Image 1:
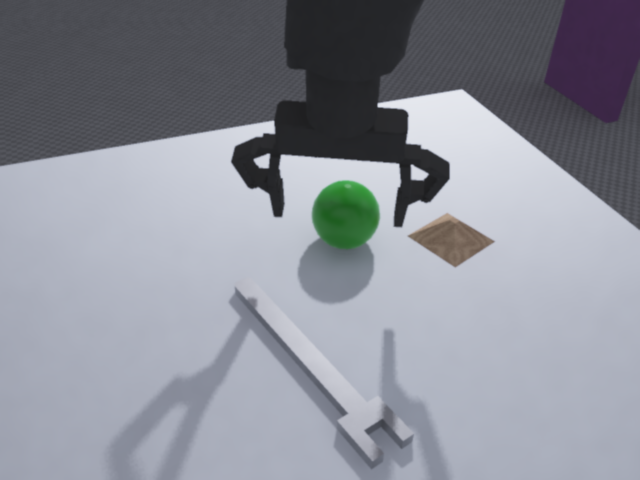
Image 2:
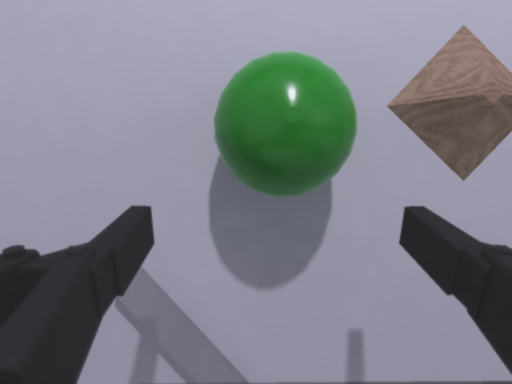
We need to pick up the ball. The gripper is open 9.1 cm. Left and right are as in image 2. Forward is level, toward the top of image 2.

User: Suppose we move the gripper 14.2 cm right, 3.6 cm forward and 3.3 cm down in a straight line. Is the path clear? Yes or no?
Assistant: No
